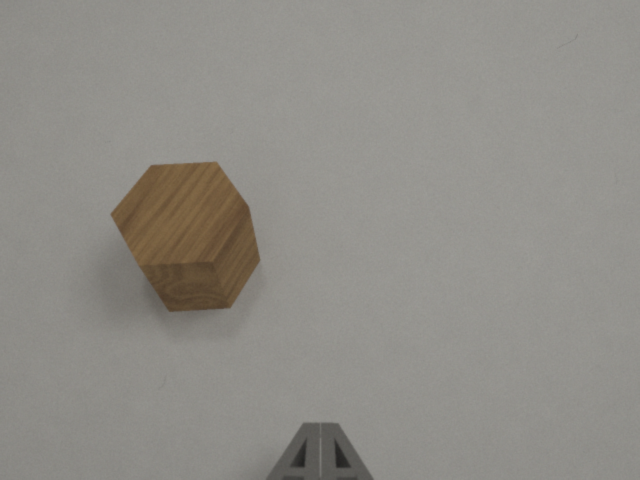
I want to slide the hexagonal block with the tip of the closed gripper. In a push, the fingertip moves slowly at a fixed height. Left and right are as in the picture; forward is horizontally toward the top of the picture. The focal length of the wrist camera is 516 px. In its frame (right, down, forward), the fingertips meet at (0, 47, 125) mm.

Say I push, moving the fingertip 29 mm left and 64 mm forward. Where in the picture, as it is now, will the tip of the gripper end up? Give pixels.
(226, 212)

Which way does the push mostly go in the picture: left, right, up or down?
up

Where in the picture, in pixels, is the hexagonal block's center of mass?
(192, 239)

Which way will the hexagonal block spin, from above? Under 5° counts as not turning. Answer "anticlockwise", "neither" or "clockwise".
anticlockwise

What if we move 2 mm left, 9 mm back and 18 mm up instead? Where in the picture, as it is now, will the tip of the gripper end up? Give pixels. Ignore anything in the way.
(313, 461)

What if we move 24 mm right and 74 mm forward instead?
(397, 183)
